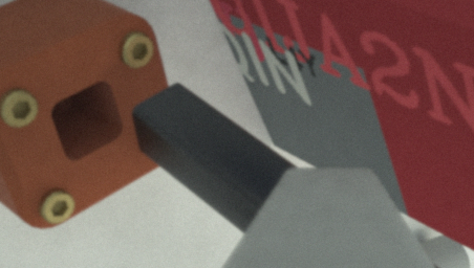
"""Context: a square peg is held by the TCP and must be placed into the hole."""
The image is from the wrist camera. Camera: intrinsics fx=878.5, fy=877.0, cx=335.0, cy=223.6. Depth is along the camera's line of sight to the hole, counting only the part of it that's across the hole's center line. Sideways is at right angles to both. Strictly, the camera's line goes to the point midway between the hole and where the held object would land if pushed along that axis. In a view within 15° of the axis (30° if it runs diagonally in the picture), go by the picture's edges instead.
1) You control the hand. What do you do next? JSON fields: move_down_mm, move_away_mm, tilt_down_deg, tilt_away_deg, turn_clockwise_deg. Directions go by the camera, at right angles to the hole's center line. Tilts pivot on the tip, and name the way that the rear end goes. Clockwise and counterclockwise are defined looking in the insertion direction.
{"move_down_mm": 6.4, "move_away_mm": -3.5, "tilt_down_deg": -6, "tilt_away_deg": -8, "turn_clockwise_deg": 2}
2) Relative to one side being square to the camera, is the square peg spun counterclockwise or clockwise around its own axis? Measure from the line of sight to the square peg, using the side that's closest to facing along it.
clockwise
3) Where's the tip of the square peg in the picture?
(160, 117)
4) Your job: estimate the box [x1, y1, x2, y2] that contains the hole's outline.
[47, 76, 125, 165]
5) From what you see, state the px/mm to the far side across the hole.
5.1
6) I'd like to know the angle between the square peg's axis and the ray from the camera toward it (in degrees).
49
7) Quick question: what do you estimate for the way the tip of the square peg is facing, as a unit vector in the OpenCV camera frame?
[-0.71, -0.52, 0.47]
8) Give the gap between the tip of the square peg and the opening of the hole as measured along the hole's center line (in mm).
10.7
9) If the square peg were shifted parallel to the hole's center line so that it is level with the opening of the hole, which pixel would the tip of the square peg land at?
(123, 96)
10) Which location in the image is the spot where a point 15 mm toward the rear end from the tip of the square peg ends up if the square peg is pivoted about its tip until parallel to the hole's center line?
(218, 150)
